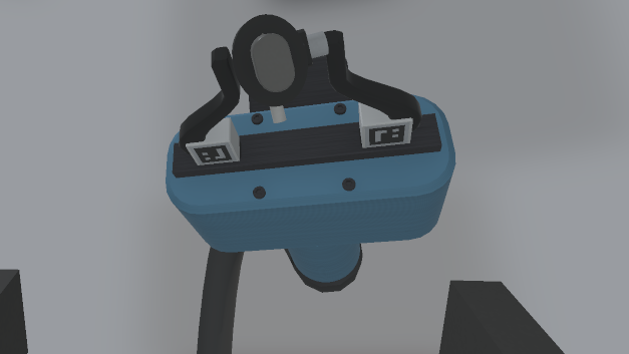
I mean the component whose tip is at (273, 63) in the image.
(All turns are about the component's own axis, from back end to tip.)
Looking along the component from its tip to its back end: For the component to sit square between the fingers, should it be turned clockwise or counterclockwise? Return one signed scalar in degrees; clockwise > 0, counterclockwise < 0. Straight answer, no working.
6.4
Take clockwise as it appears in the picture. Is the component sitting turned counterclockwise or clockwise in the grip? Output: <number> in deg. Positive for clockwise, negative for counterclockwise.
-6.4
